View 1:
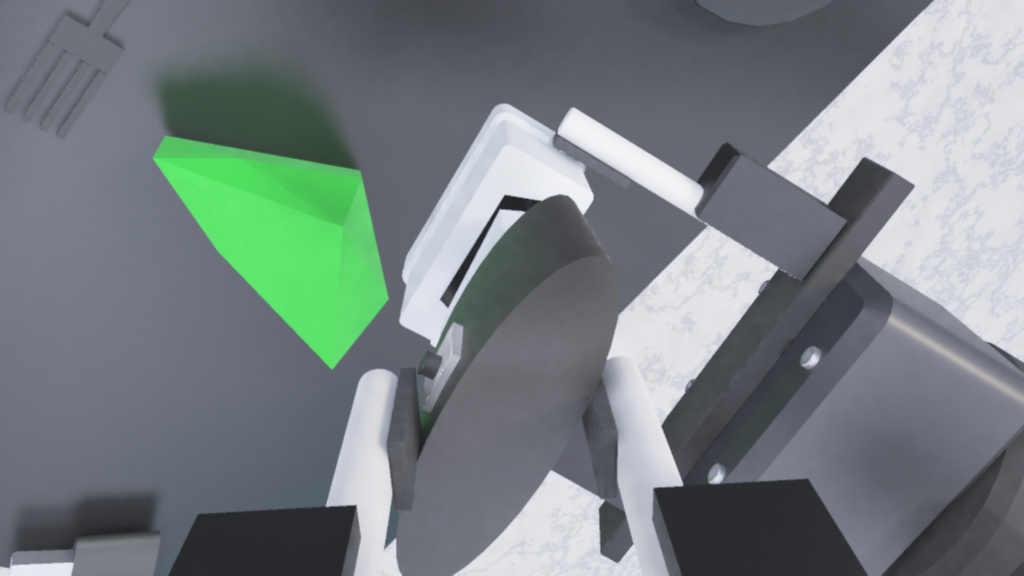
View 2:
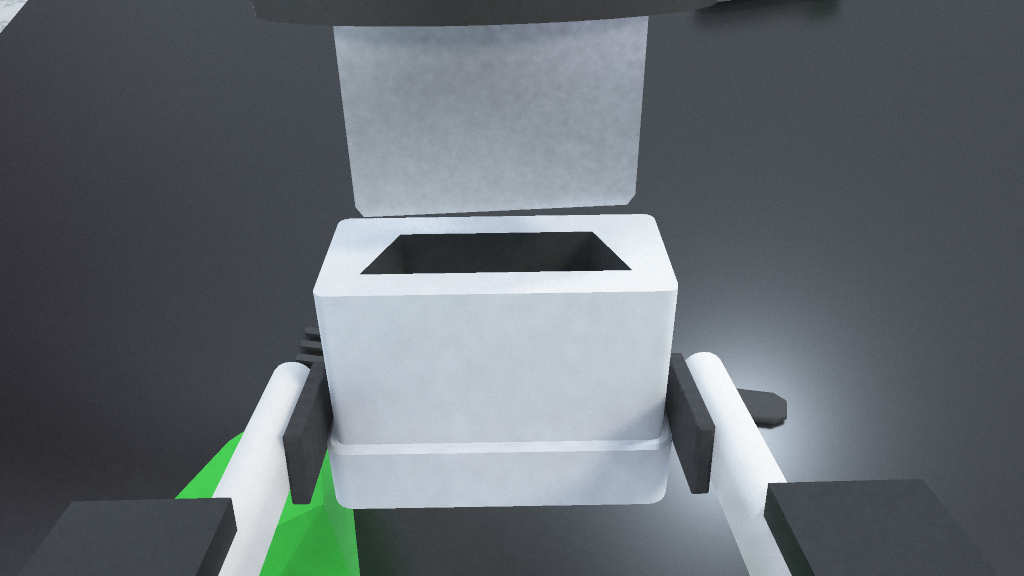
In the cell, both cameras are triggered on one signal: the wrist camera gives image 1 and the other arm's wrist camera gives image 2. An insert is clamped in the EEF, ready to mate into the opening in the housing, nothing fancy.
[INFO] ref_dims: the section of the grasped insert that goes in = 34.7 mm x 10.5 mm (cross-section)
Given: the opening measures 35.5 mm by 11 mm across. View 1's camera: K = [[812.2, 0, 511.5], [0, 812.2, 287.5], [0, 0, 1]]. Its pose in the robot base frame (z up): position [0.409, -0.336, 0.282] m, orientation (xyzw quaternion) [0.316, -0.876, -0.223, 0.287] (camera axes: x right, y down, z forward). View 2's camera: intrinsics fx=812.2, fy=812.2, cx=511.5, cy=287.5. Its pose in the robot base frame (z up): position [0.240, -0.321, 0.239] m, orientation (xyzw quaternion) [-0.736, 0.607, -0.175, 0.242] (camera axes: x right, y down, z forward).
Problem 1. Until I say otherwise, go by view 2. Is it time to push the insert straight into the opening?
No. Roll the insert 4.1 degrees clockwise, as seen from its rear end. Then slide it straight in.
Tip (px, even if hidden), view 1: (493, 275)
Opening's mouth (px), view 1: (493, 260)
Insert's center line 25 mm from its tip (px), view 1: (495, 330)
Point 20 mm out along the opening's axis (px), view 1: (495, 299)
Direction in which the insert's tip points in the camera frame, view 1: [-0.04, -0.40, 0.92]
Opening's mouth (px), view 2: (496, 251)
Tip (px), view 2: (494, 194)
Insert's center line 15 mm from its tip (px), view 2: (491, 80)
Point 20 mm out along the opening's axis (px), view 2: (492, 109)
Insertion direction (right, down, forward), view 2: [0.01, 0.85, 0.52]
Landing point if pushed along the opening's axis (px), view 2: (495, 251)
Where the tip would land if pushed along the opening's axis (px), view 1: (492, 260)
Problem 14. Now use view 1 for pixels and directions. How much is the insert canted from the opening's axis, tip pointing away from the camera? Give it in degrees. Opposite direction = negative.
0.0
